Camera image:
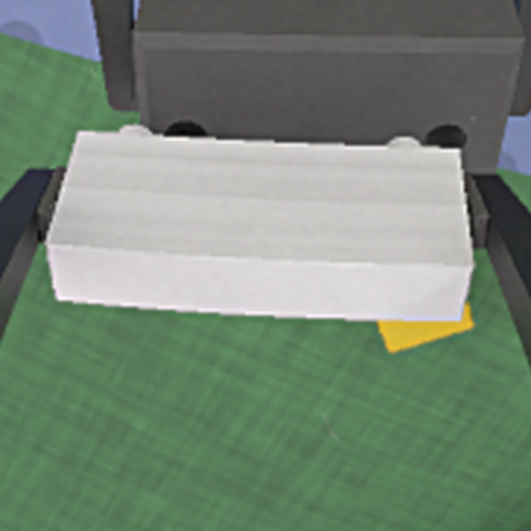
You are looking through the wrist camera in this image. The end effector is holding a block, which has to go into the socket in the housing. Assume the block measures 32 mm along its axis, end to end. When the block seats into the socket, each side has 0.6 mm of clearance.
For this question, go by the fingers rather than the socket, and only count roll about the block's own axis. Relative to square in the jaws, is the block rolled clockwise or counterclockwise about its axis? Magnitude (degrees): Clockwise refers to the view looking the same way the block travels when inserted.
0°

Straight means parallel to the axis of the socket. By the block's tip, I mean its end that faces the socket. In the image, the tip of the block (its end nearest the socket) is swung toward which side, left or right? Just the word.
right

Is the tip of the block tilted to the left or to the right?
The tip is tilted to the right.

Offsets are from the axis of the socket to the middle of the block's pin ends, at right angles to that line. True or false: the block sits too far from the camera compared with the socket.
False

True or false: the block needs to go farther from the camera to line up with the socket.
True
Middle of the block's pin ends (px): (269, 143)
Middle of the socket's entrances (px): (317, 139)
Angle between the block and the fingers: 19°
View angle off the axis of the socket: 43°
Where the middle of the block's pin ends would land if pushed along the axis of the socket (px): (269, 128)
